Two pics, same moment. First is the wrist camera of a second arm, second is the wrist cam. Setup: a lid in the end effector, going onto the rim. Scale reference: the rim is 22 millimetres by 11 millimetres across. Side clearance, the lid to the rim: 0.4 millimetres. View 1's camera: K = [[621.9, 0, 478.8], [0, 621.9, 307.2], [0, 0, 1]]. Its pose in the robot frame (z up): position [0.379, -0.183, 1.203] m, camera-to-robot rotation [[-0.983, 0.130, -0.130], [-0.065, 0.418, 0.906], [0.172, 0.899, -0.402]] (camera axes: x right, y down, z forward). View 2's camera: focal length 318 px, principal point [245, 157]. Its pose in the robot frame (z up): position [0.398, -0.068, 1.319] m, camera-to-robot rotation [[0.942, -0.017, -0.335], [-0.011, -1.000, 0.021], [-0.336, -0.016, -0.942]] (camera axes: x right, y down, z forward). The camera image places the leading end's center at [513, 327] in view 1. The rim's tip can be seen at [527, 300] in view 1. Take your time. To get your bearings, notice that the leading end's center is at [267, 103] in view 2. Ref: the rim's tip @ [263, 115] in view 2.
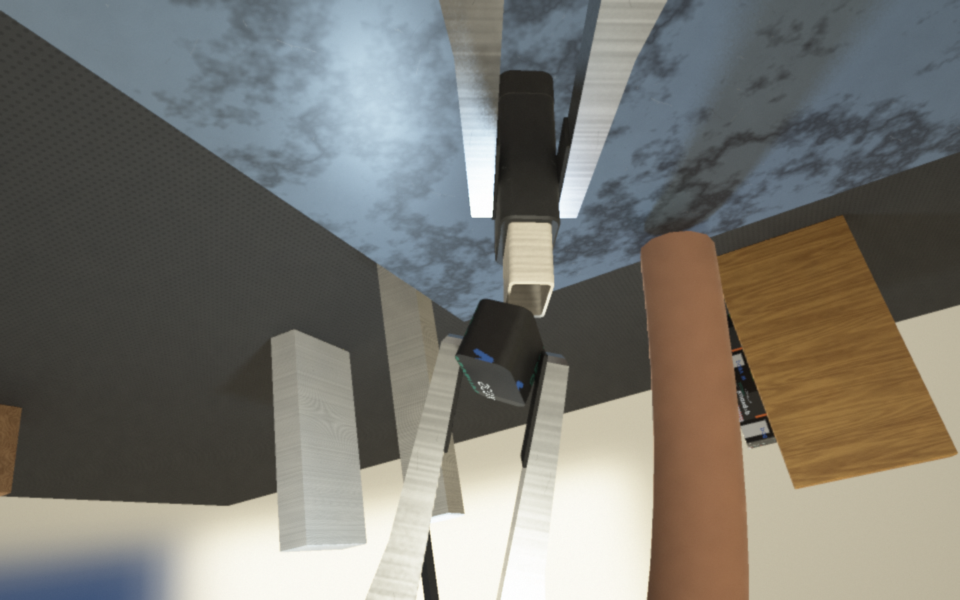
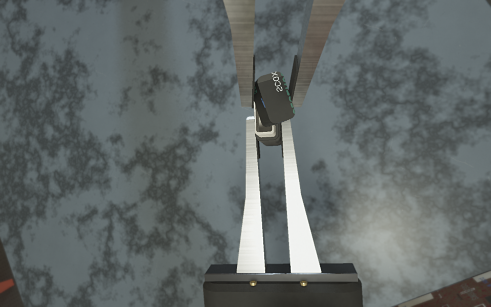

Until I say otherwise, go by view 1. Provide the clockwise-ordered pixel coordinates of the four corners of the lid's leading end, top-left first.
[476, 295], [532, 308], [547, 355], [497, 343]

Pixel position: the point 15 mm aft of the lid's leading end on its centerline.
[493, 377]

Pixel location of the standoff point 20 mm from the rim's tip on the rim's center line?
[529, 374]

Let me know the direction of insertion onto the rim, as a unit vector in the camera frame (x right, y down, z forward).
[0.01, -0.91, 0.41]

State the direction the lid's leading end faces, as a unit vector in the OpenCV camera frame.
[0.37, -0.84, 0.41]

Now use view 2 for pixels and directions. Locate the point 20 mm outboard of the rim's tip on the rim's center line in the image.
[259, 109]

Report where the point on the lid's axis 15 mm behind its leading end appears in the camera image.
[275, 97]

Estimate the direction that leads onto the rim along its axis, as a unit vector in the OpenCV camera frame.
[0.16, 0.03, 0.99]

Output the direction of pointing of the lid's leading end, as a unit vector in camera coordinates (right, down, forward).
[-0.21, 0.03, 0.98]

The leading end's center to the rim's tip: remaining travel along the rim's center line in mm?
4.9 mm

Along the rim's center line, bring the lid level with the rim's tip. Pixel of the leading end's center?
[268, 105]

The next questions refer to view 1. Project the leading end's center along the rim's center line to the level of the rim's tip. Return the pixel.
[513, 309]

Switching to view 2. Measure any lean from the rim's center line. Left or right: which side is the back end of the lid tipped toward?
Right

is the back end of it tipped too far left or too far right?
right

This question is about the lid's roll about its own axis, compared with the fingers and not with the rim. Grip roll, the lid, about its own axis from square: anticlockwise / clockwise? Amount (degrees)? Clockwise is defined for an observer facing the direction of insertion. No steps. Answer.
Anticlockwise, 19°

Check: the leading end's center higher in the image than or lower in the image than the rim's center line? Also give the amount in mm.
Higher, 6.3 mm

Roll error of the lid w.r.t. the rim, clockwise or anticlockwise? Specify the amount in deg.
Anticlockwise, 17°

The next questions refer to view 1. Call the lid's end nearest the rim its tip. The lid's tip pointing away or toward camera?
away

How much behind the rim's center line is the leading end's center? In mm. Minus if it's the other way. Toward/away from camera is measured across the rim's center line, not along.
5.8

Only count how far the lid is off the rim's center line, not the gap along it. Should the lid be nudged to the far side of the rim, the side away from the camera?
No
